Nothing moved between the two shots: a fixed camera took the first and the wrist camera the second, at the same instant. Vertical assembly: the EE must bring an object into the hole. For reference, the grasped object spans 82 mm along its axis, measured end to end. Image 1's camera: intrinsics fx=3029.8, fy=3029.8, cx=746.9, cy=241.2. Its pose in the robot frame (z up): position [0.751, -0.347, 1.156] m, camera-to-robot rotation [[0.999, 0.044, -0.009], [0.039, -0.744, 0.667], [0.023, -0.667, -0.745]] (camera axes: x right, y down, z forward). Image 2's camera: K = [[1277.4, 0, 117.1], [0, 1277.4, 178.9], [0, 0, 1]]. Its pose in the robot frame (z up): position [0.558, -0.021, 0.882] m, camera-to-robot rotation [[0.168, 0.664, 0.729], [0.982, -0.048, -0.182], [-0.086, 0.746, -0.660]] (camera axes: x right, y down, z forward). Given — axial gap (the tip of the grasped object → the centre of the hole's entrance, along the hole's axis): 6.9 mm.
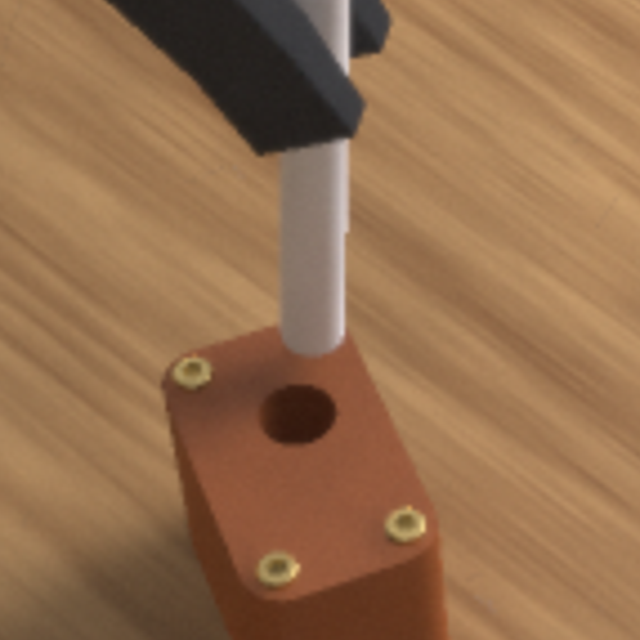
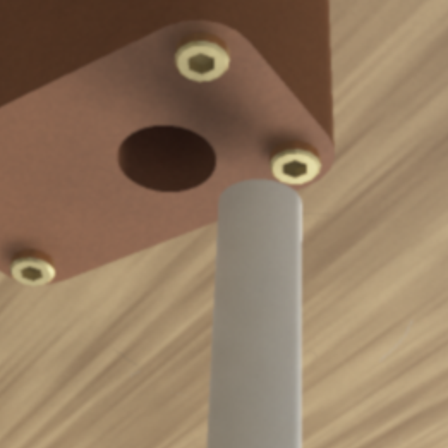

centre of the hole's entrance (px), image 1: [297, 414]
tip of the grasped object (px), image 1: [312, 331]
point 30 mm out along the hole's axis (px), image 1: [280, 292]
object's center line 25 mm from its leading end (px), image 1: [312, 231]
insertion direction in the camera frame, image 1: [-0.02, 0.67, 0.74]
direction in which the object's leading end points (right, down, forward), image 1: [-0.11, 0.65, 0.75]
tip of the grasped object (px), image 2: [259, 203]
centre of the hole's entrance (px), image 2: [166, 159]
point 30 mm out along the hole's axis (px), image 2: [150, 357]
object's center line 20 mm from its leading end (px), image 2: [256, 347]
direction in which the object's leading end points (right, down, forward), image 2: [0.09, -0.80, 0.59]
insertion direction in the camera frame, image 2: [0.09, -0.75, 0.66]
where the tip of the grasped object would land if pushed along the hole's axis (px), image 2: [260, 162]
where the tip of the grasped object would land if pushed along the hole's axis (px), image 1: [315, 358]
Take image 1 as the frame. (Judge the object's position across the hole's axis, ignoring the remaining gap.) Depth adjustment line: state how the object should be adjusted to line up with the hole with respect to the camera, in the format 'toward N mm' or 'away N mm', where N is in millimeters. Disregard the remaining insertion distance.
toward 11.1 mm
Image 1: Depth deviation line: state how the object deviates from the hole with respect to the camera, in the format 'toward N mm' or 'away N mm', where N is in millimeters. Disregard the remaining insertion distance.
away 11.1 mm
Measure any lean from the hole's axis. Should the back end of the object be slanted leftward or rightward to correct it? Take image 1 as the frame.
It should be slanted leftward.
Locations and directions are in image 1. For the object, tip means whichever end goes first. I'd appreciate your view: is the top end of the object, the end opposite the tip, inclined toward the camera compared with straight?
Yes
